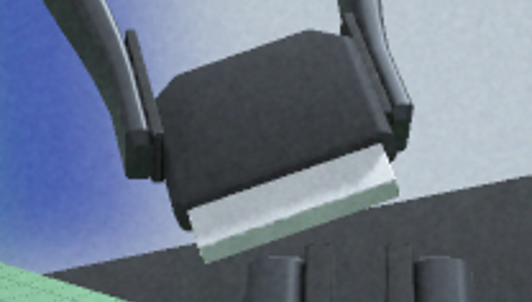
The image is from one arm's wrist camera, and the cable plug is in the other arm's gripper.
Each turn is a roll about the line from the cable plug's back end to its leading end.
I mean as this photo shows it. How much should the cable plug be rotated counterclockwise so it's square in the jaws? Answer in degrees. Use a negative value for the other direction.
-18
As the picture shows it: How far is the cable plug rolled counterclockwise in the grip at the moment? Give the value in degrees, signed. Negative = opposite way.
18
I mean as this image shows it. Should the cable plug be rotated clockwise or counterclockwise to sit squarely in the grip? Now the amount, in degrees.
clockwise, 18 degrees
